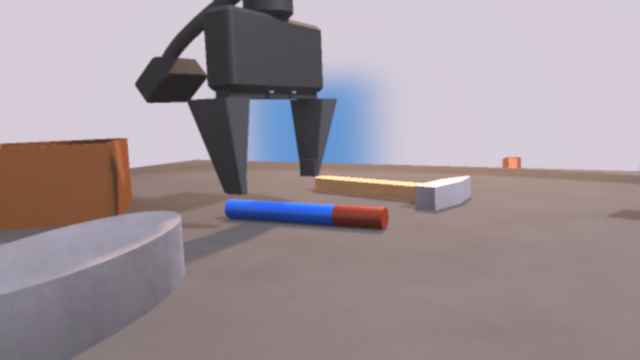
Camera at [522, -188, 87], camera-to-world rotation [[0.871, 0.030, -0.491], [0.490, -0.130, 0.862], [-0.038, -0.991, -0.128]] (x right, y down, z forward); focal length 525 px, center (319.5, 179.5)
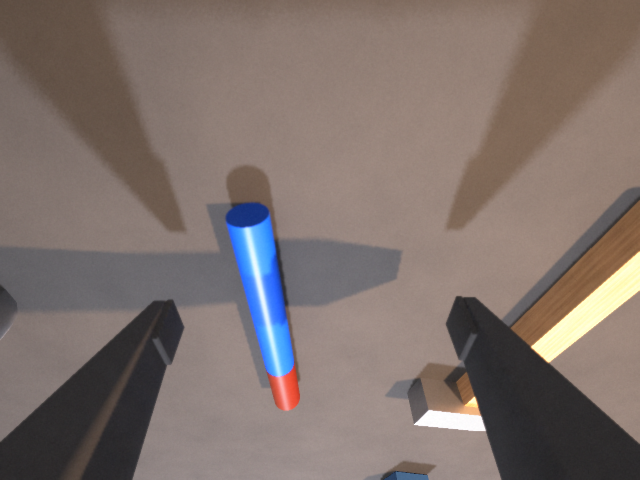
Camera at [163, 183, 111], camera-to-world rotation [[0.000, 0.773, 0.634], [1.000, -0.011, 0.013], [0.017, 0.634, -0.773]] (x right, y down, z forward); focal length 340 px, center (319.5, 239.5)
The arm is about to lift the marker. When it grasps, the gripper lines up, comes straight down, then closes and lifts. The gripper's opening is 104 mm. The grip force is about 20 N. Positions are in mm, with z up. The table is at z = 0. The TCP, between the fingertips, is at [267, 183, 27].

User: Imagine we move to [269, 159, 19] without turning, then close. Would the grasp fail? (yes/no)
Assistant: yes

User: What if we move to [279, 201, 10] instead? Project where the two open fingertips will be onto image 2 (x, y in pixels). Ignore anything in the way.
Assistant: [238, 297] and [470, 294]
